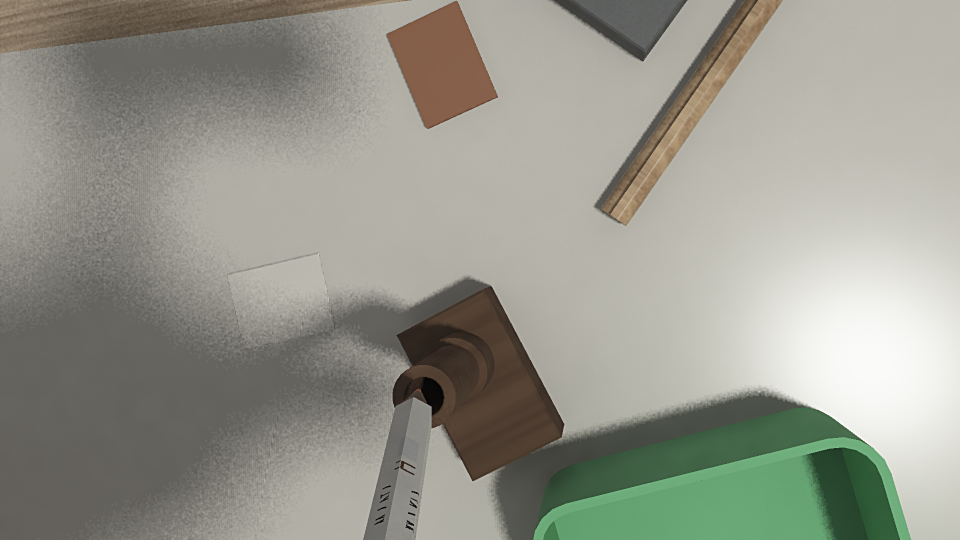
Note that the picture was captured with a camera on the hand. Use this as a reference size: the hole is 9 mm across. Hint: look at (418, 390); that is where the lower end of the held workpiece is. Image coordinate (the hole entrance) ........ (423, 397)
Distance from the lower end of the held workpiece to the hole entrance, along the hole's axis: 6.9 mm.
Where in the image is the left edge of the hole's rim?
(404, 396)
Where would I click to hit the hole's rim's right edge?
(443, 397)
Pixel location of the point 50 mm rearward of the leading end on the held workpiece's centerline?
(393, 522)
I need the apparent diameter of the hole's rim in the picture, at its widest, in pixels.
40 px
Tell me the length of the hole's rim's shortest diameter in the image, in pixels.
39 px
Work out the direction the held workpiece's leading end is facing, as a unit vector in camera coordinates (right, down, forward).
[0.01, -0.28, 0.96]
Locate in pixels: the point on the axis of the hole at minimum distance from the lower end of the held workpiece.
(417, 402)
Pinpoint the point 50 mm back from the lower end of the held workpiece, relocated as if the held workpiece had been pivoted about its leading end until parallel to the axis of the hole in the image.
(350, 444)
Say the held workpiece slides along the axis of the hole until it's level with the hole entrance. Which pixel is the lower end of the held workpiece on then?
(425, 385)
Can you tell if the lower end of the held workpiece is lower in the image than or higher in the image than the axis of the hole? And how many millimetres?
Higher, 2.7 mm
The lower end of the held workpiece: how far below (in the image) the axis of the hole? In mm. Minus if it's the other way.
-2.7
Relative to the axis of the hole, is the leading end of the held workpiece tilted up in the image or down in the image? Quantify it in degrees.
Up, 15°
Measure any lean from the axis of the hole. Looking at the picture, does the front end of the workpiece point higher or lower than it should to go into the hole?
higher
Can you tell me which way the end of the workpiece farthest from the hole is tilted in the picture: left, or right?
Right
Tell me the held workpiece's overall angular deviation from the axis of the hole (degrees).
17°
